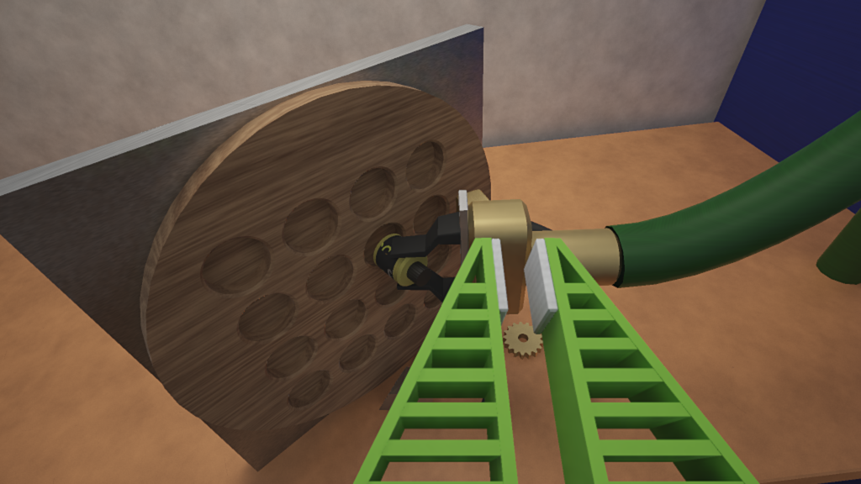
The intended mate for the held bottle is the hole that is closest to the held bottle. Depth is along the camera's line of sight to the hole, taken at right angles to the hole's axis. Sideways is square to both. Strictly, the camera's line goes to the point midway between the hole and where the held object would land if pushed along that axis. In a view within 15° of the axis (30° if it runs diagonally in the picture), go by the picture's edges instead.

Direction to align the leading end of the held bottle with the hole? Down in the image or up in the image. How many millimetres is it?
Up, 1.3 mm
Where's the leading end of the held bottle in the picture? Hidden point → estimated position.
(387, 249)
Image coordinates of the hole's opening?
(385, 246)
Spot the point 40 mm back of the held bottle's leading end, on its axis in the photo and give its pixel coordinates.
(418, 273)
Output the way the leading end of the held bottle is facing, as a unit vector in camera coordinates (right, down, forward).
[-0.67, -0.46, 0.59]
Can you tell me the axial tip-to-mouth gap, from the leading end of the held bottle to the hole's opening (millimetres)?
4.0 mm
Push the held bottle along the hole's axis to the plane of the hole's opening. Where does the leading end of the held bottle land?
(384, 247)
